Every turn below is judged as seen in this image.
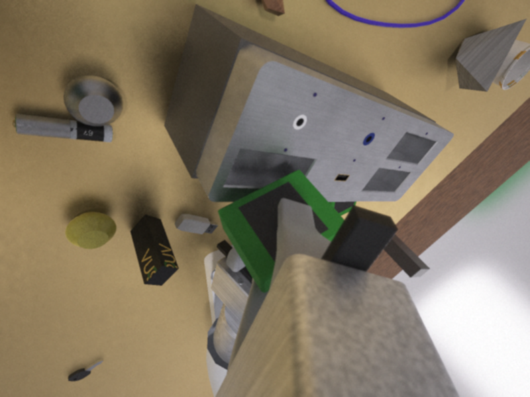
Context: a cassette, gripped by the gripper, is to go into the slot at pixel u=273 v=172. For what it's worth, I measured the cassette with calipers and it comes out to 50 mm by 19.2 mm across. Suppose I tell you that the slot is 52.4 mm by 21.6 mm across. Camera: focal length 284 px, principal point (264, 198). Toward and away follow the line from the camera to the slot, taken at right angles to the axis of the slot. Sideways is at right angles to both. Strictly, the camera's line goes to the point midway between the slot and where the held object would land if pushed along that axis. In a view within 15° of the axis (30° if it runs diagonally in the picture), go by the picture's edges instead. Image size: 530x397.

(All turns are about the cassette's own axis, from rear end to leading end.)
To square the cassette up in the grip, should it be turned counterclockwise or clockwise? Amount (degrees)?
29° clockwise
